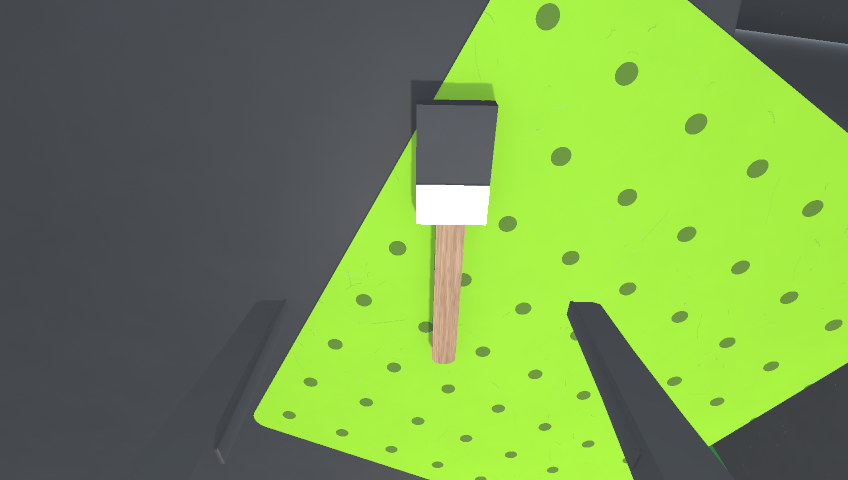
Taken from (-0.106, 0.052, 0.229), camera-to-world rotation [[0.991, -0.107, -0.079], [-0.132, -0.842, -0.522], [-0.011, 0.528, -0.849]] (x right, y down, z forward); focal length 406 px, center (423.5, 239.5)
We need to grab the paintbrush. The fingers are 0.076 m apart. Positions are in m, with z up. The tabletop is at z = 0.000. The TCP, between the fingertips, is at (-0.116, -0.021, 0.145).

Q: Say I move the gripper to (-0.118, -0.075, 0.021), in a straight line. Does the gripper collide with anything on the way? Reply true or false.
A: false

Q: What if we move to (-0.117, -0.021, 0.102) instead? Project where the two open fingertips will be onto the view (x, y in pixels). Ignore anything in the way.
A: (319, 227) and (530, 228)

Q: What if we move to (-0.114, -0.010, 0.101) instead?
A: (321, 196) and (539, 197)
